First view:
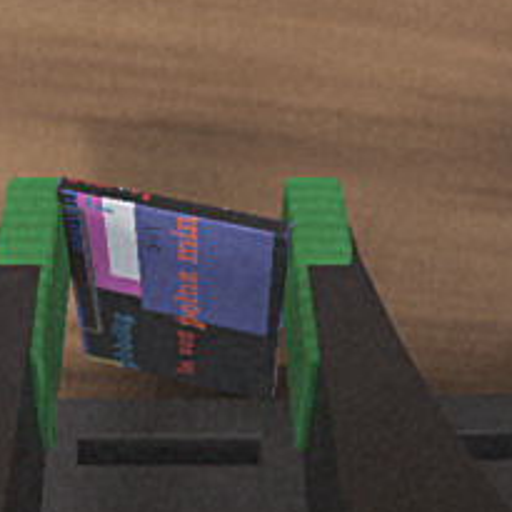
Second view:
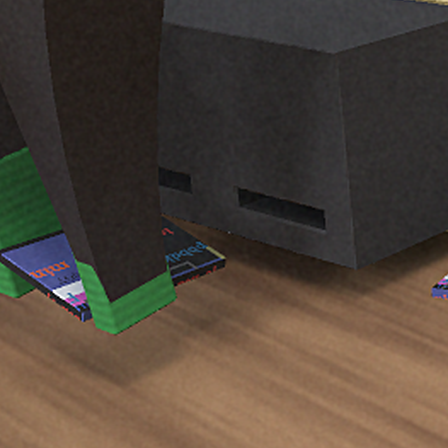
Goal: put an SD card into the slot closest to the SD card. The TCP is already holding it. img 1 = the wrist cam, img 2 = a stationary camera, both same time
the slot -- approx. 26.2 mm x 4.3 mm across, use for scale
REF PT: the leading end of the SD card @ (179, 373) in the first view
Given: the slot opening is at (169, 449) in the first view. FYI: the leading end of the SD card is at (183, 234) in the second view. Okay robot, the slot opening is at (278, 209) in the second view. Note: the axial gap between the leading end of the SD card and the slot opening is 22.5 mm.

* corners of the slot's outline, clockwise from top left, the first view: (78, 436), (260, 436), (261, 462), (77, 462)
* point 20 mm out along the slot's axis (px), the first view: (168, 373)
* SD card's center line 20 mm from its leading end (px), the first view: (174, 277)
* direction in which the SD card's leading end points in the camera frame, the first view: [0.03, 0.59, 0.81]
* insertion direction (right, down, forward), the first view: [0.00, 0.61, 0.79]
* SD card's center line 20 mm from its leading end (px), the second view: (96, 265)
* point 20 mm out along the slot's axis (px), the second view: (199, 239)
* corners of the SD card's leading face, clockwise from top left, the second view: (143, 202), (226, 257), (225, 266), (142, 211)
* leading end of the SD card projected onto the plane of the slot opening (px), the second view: (273, 200)
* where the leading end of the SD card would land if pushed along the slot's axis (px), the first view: (178, 459)
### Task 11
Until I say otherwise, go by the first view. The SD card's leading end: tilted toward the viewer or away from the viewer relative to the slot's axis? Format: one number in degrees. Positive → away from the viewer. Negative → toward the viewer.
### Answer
1.4
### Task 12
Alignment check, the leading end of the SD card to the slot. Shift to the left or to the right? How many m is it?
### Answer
0.0013 m left
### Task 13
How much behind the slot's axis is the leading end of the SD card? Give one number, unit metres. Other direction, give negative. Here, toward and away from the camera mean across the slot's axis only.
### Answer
-0.0017
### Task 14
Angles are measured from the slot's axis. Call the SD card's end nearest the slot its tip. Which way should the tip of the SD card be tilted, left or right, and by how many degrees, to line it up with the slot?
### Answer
Left, 1.6 degrees
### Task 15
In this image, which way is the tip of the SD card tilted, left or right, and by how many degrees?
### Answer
Right, 1.6 degrees
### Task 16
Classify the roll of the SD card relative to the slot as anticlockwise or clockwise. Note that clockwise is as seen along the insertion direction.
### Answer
clockwise
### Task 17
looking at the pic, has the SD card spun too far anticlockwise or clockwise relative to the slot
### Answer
clockwise
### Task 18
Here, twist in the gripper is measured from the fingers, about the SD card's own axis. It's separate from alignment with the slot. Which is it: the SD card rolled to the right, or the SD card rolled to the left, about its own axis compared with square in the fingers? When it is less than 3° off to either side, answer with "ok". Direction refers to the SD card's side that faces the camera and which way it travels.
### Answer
left
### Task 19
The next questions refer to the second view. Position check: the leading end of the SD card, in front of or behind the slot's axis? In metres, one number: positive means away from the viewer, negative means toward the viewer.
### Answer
0.0005
